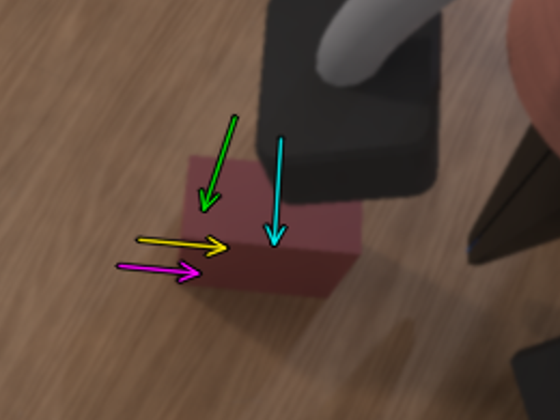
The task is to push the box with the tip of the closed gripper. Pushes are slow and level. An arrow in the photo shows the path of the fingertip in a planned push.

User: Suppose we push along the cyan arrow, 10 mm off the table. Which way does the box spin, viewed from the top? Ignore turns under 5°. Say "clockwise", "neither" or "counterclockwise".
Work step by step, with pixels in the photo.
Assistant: The push goes from [281, 138] to [274, 243].
In the photo, it goes mostly down.
The center of mass is at [263, 231]. Projected to the push's height, it's at [257, 245].
The push's line passes right of the center of mass.
Pushing down, right of the center of mass, turns it clockwise.
Answer: clockwise
